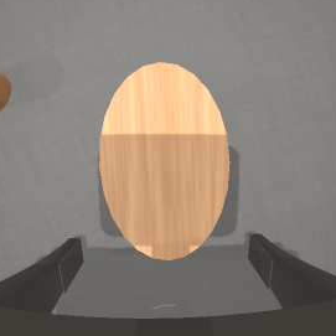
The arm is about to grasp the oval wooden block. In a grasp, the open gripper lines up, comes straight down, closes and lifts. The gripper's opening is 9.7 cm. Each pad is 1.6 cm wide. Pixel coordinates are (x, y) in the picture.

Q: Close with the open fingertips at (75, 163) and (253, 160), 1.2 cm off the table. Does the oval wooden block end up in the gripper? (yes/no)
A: yes
